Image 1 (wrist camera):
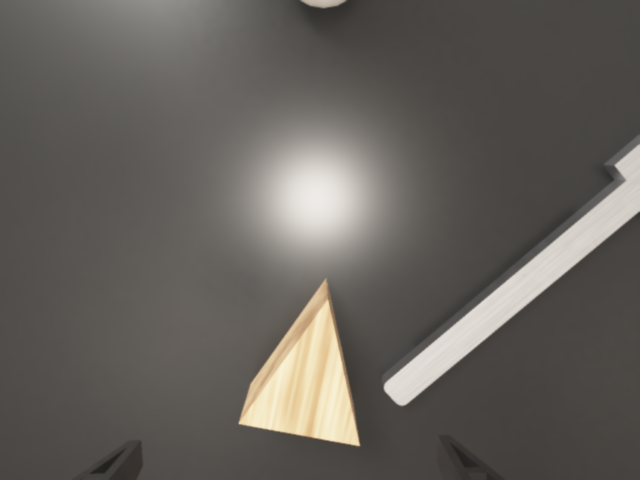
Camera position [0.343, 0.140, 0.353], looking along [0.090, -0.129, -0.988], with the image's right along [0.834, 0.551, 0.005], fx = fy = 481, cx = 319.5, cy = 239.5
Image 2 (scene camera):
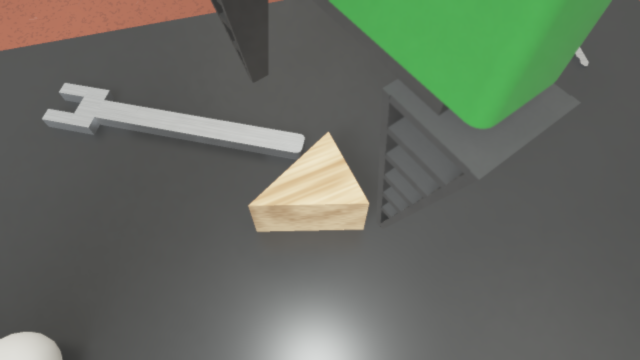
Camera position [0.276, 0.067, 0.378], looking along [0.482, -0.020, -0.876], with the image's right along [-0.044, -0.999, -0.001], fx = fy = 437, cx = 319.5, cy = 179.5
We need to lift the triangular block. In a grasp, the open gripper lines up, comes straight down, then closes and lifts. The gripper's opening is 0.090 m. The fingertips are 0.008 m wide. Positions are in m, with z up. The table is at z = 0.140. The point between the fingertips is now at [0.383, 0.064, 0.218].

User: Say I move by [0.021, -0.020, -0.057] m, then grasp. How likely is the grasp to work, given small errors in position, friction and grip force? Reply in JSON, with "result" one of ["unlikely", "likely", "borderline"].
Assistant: {"result": "borderline"}
